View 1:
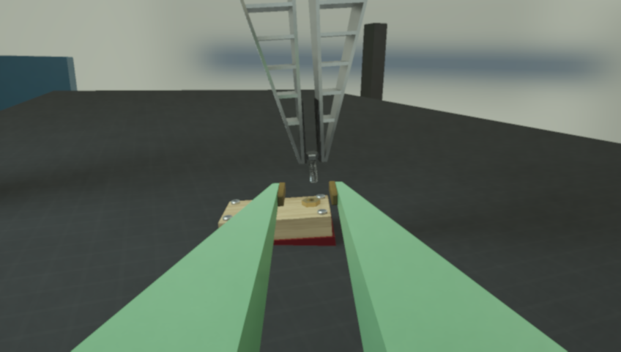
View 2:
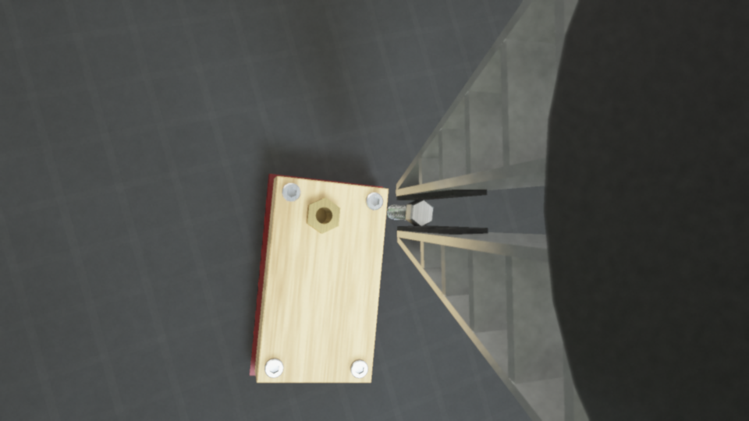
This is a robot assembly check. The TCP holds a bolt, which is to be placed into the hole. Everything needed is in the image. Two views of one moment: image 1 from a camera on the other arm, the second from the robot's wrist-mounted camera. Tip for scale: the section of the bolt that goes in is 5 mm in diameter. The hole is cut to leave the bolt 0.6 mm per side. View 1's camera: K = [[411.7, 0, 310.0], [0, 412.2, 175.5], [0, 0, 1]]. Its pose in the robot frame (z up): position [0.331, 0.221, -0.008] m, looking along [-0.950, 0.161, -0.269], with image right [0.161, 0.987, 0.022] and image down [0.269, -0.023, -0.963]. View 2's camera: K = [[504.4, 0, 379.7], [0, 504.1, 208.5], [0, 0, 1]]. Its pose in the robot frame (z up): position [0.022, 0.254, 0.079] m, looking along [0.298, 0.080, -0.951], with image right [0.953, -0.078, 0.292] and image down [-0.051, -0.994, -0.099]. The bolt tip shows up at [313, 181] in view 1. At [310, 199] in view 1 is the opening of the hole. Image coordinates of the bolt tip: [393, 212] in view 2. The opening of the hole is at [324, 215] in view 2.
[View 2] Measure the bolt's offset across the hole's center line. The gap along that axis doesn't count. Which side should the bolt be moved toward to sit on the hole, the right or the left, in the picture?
left
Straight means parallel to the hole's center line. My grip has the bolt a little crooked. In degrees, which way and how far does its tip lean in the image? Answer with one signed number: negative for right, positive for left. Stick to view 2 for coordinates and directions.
9°
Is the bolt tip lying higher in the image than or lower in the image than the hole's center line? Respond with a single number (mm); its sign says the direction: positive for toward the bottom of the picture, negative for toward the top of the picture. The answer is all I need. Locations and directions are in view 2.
-1
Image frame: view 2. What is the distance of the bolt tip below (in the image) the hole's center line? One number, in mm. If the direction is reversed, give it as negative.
-1
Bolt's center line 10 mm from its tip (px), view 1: [312, 167]
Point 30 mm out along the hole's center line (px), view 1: [308, 158]
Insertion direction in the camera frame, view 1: [0.06, 0.96, 0.27]
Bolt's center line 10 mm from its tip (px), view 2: [407, 212]
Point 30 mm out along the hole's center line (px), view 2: [341, 215]
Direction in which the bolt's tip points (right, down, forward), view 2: [-0.43, -0.01, 0.90]
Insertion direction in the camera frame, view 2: [-0.29, 0.02, 0.96]
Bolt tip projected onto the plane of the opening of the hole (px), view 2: [376, 212]
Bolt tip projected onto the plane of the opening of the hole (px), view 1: [315, 209]
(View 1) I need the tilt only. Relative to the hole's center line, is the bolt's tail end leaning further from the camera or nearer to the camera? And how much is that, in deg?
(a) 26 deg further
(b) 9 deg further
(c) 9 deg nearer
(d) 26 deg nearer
c
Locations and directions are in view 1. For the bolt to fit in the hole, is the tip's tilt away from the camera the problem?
Yes
